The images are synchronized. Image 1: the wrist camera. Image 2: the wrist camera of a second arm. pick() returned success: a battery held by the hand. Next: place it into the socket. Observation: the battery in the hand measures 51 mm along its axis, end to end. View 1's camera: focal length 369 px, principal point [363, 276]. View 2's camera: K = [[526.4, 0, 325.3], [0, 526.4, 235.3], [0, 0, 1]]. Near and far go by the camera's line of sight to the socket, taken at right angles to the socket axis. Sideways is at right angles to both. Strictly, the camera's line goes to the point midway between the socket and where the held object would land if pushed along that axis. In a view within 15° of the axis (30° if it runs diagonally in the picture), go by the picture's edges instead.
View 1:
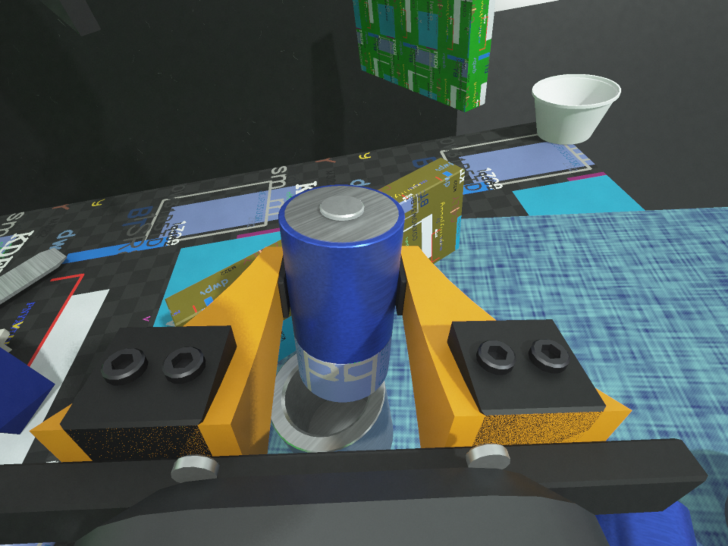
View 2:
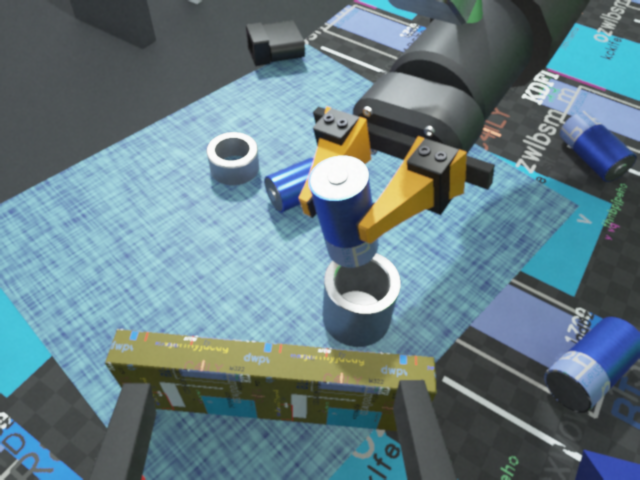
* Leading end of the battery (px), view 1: [343, 363]
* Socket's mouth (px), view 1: [326, 390]
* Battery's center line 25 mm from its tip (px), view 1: [343, 300]
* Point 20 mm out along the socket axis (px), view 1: [312, 359]
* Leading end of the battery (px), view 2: [352, 246]
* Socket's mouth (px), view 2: [362, 280]
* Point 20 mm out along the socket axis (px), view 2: [366, 257]
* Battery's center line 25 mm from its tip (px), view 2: [346, 214]
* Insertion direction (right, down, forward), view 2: [-0.04, 0.62, 0.78]
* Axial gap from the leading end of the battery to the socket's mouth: 19.3 mm
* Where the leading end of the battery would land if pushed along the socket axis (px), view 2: [350, 268]
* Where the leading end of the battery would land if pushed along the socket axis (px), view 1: [353, 393]

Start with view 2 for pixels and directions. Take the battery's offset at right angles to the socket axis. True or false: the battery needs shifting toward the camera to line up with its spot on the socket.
True

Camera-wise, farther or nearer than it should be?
Farther

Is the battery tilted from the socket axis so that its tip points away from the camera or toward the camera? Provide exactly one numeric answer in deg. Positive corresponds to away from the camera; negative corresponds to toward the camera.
2.2

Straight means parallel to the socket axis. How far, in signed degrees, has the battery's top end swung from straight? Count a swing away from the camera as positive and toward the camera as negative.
-2.2°

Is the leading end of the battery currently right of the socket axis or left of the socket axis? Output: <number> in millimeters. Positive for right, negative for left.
-7.3

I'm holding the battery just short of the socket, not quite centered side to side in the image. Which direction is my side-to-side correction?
Rightward.

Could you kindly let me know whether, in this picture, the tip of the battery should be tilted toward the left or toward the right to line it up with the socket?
The tip should be tilted toward the left.

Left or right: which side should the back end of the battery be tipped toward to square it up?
Right

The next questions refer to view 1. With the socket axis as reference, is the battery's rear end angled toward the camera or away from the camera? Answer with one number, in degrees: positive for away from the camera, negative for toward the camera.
3.8

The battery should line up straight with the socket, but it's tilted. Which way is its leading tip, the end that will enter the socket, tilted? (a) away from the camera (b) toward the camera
b
